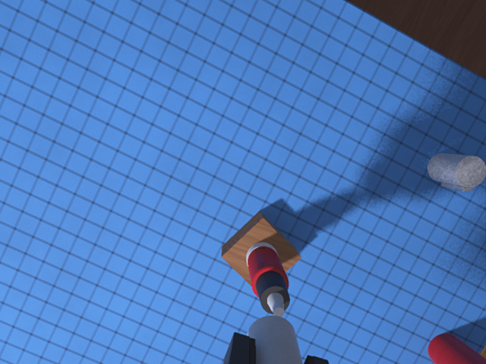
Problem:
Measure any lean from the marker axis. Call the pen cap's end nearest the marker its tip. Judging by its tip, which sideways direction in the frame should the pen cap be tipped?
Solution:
Left

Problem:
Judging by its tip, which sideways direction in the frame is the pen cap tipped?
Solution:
Right

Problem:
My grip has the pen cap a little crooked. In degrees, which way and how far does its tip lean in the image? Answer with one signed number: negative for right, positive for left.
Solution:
-4°

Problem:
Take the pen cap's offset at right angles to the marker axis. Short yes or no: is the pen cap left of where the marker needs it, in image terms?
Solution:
Yes

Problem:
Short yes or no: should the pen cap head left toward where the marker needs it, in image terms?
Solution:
No

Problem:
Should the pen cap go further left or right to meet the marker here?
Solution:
right

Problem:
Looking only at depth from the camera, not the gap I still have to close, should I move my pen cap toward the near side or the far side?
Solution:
Toward the near side.

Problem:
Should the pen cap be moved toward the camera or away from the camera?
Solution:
toward the camera

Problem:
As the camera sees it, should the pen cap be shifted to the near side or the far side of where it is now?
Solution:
the near side

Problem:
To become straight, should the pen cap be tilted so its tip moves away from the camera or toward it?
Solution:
It should be tilted so its tip moves away from the camera.
